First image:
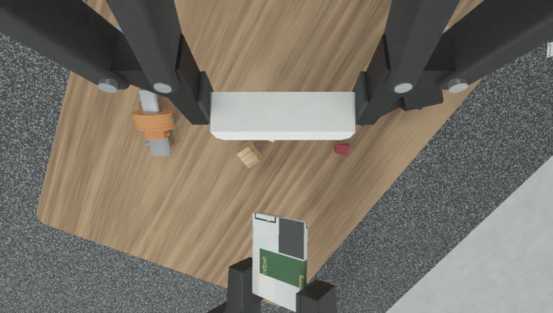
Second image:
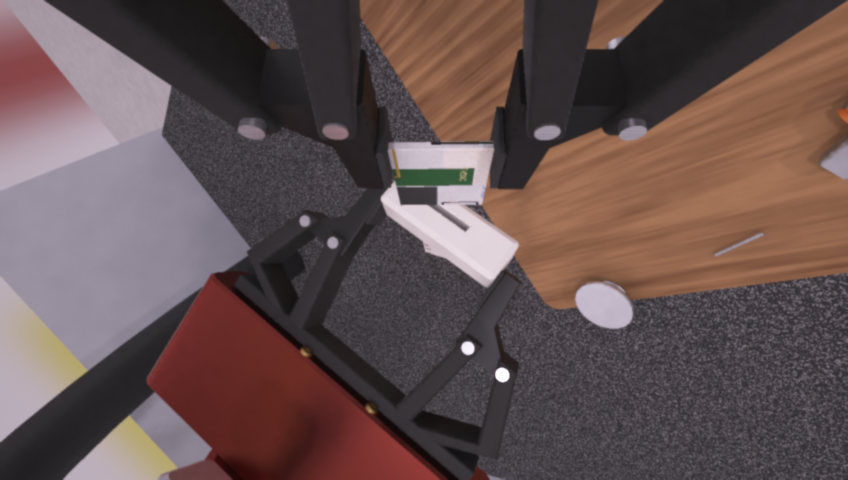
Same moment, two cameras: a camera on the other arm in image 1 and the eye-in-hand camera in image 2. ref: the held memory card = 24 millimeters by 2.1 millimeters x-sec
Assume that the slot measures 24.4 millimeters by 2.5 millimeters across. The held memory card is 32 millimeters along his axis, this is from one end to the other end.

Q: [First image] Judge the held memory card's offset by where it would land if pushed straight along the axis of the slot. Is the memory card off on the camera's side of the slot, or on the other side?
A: the camera's side

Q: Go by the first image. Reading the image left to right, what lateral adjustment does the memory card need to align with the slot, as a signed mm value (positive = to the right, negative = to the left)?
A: +6 mm

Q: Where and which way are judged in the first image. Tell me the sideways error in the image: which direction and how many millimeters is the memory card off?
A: Left, 6 mm

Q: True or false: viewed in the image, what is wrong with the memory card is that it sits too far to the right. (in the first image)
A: False
